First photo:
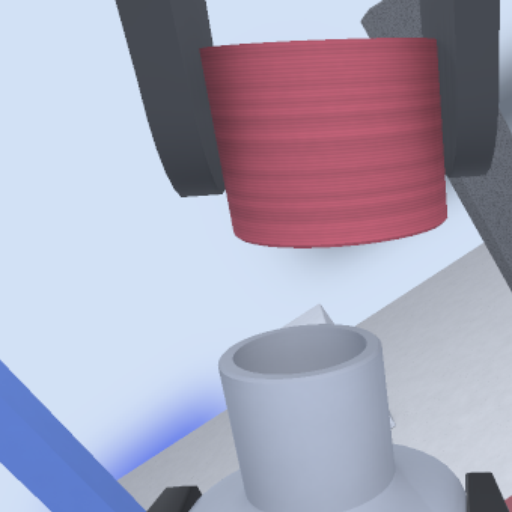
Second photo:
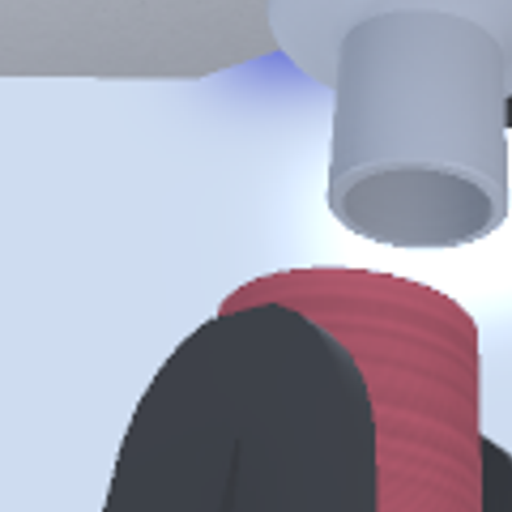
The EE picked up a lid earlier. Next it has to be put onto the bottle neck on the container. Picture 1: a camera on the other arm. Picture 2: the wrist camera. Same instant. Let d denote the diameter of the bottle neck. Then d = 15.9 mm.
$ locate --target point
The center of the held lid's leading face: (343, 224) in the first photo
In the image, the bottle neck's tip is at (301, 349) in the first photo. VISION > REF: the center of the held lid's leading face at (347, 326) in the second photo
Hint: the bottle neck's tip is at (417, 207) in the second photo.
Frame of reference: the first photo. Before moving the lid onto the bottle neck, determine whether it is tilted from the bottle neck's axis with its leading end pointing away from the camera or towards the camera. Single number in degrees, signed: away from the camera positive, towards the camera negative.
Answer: 0.0
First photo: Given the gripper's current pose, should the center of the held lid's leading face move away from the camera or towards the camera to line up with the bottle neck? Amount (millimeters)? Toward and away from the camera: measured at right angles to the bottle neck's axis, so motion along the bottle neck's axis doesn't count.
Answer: Towards, 2 mm
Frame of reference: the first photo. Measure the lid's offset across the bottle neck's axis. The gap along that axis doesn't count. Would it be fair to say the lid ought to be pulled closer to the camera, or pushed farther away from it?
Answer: pulled
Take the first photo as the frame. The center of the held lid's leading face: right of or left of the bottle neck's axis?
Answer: Right
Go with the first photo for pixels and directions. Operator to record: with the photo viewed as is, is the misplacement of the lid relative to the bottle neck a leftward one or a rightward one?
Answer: Rightward
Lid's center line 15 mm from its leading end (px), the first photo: (322, 52)
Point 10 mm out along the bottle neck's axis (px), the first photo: (285, 248)
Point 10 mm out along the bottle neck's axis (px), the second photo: (415, 330)
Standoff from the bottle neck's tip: 11 mm
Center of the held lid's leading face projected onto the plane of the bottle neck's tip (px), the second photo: (356, 186)
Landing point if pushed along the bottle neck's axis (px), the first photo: (356, 334)
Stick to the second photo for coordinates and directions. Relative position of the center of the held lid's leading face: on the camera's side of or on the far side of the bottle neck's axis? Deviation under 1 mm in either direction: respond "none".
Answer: Camera's side
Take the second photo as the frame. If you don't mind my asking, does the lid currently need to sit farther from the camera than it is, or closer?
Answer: farther
